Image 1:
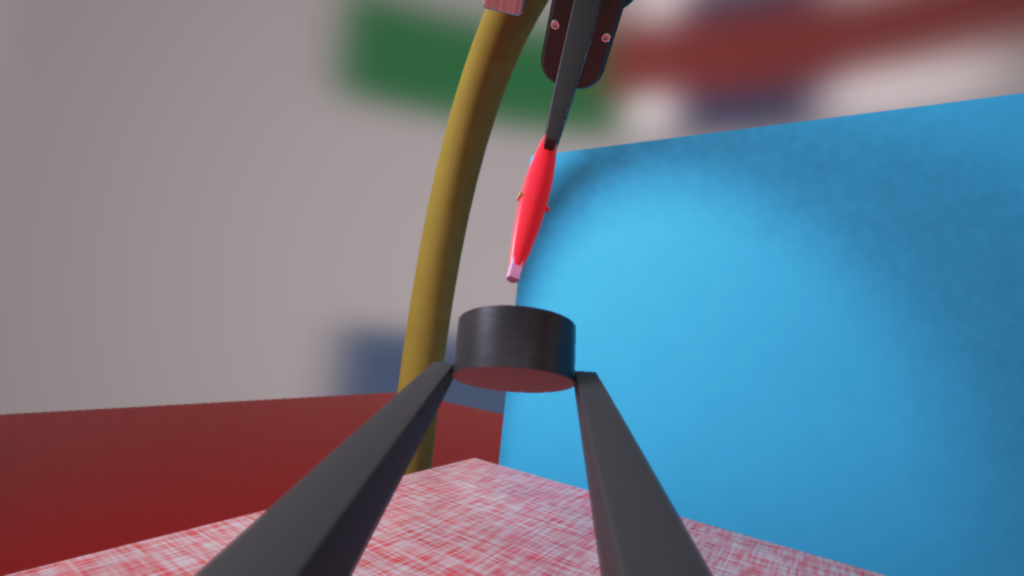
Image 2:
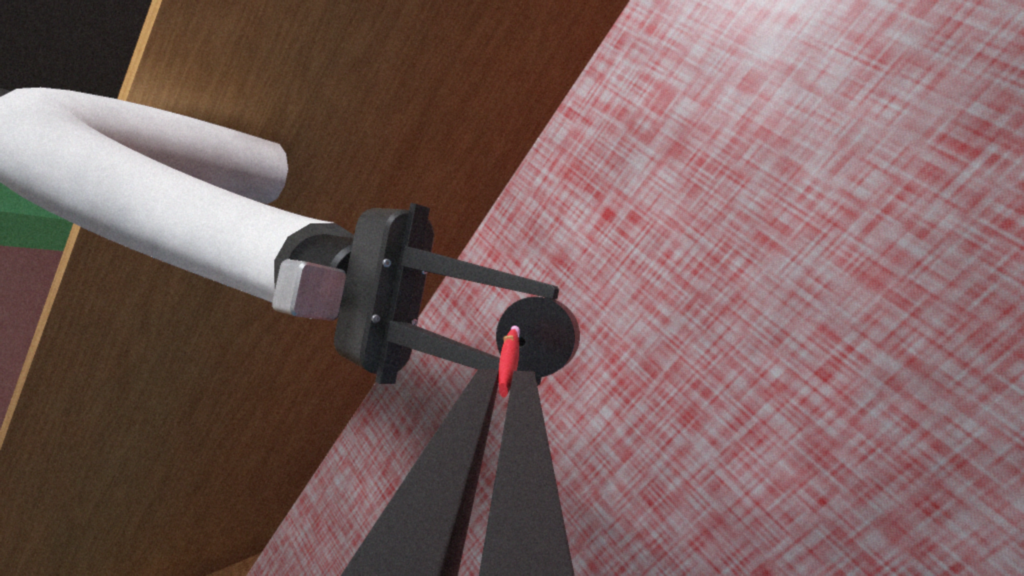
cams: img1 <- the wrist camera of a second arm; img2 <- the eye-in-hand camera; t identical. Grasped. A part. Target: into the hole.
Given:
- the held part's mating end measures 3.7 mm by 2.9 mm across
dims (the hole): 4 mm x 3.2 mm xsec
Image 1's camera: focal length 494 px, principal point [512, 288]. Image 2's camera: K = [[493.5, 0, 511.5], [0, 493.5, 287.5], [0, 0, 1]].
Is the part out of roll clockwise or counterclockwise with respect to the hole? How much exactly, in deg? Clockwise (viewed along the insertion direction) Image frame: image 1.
counterclockwise, 19.0°

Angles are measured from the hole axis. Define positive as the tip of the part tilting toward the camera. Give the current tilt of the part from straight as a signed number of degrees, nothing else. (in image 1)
14.1

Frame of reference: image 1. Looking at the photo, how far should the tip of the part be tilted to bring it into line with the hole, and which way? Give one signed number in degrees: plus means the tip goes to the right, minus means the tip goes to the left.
8.2°

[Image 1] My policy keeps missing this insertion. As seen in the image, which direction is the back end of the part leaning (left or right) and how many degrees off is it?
Right, 8.2 degrees
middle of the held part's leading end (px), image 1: [512, 279]
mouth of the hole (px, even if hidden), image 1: [528, 320]
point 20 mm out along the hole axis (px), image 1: [532, 254]
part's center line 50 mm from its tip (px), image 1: [543, 165]
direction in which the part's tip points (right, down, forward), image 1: [-0.21, 0.79, -0.58]
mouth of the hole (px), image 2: [520, 342]
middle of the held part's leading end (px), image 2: [515, 330]
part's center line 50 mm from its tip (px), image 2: [507, 368]
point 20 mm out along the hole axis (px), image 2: [507, 345]
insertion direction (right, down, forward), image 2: [0.27, 0.04, 0.96]
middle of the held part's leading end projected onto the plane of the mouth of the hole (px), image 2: [522, 329]
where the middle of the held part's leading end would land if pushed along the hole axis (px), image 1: [509, 318]

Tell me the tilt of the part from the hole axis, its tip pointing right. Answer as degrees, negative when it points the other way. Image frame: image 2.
-12.4
